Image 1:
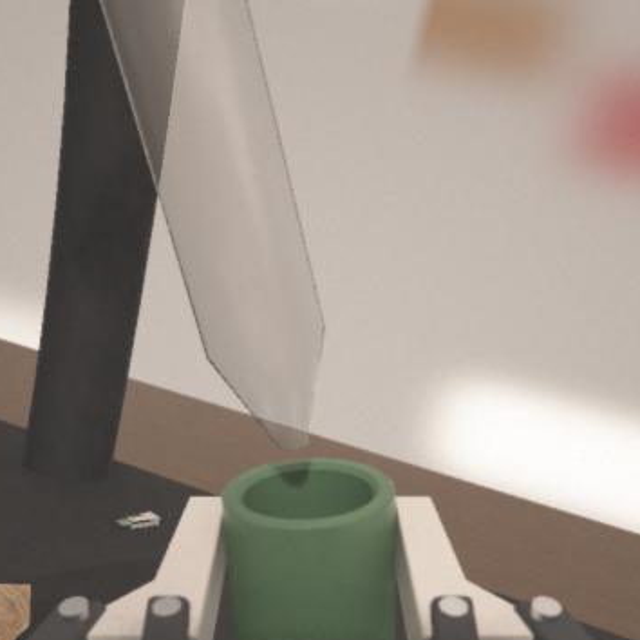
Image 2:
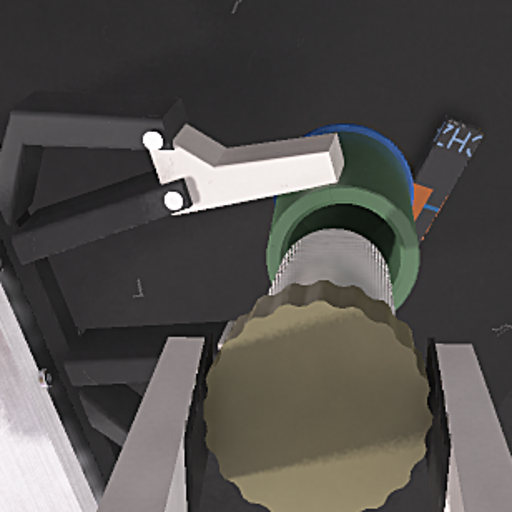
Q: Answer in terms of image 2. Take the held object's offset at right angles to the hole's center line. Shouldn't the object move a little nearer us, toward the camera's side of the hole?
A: No
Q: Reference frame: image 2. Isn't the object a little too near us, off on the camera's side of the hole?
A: Yes
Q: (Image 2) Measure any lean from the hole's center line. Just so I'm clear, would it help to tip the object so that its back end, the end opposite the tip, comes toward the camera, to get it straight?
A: No
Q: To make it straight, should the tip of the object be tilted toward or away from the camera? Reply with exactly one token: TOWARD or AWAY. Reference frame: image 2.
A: TOWARD
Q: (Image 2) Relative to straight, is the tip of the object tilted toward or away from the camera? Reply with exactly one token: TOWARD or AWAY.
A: AWAY
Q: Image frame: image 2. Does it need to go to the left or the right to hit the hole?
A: right
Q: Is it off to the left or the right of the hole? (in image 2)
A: left
